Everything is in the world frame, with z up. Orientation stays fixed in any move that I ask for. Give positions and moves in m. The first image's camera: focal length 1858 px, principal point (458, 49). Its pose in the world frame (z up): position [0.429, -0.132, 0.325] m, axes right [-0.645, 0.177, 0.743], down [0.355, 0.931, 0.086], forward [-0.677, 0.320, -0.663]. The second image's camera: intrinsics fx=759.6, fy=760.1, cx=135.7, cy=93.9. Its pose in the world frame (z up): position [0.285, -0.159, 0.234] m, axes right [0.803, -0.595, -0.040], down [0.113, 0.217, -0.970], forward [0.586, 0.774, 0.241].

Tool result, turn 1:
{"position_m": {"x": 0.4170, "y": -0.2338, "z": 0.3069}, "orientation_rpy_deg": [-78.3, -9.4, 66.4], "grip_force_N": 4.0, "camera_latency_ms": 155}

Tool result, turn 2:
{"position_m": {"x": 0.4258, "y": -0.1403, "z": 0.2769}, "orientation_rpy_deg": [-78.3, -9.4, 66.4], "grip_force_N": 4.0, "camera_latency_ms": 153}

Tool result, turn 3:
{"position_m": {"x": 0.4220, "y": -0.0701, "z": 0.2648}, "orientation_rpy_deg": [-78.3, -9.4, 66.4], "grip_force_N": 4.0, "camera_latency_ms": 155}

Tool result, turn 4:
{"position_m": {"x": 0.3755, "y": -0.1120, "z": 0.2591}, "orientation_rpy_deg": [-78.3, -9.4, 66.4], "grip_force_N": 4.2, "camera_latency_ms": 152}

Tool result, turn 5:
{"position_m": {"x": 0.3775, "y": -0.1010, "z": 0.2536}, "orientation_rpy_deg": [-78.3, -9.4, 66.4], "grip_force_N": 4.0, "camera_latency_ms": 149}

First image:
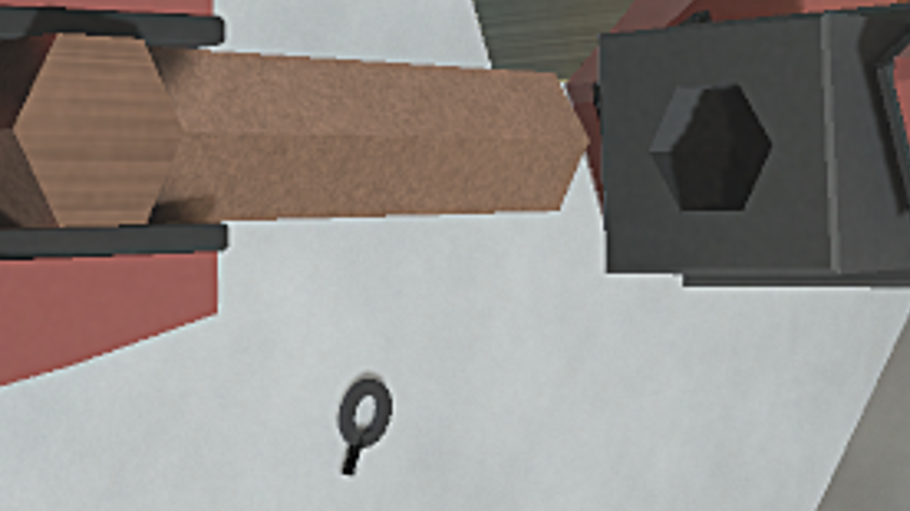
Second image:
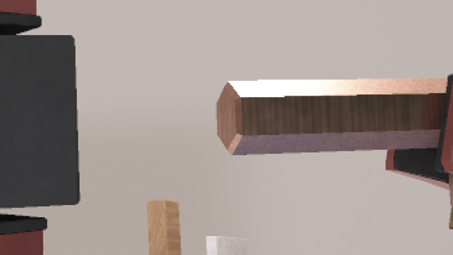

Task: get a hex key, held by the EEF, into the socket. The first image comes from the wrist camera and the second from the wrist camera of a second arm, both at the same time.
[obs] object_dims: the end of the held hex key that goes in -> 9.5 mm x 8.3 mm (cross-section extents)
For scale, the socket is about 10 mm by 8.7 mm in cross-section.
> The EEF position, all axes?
{"x": 0.3775, "y": -0.1010, "z": 0.2536}

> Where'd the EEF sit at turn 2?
{"x": 0.4258, "y": -0.1403, "z": 0.2769}

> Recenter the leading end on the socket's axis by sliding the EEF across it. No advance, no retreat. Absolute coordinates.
{"x": 0.3775, "y": -0.1009, "z": 0.2536}
